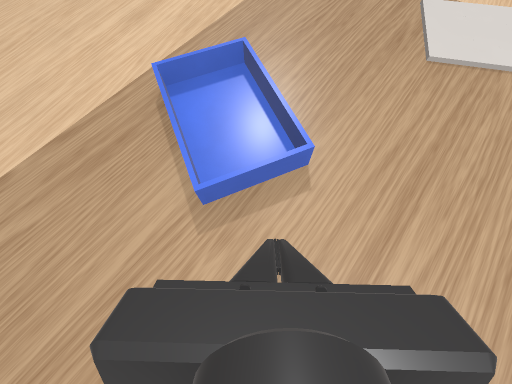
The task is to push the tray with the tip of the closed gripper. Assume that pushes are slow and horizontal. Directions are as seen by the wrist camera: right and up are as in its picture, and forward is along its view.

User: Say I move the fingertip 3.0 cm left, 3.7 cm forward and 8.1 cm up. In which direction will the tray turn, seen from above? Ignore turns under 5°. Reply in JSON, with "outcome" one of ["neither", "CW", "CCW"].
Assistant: {"outcome": "neither"}
